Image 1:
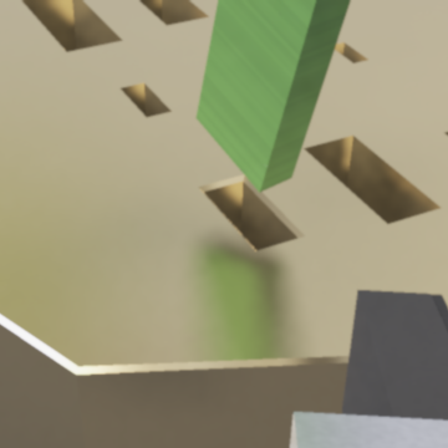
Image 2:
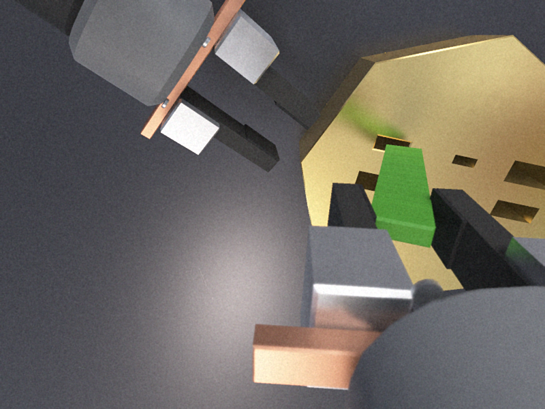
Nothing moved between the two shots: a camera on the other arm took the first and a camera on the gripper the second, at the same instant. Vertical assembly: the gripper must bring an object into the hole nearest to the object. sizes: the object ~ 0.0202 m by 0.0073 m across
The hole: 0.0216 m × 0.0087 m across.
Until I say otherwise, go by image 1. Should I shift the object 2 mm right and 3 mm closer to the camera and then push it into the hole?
Not yet. Tilt the object's tail end 8.6° left and 15.8° farther from the camera, pivoting on its tip. Turn it 9.3° clockwise, as seen from its tail end. Then make that move, and push it straight in.

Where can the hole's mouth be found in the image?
[249, 210]

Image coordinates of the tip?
[242, 151]

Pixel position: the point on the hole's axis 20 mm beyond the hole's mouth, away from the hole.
[254, 115]

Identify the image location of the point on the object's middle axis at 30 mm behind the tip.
[276, 19]

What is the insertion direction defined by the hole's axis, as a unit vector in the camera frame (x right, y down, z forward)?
[0.00, 0.75, 0.67]

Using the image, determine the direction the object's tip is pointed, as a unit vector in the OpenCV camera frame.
[-0.13, 0.52, 0.84]

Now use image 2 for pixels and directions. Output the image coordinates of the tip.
[402, 152]

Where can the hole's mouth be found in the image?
[392, 145]

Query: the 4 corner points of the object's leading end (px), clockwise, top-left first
[387, 145], [419, 149], [417, 158], [386, 154]

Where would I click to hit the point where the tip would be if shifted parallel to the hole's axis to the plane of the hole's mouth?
[397, 146]

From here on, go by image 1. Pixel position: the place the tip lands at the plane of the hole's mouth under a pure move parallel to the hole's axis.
[240, 201]

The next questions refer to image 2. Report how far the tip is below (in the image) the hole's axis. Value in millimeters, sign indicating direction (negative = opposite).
0

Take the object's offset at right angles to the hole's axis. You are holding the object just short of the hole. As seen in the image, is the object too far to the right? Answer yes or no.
Yes
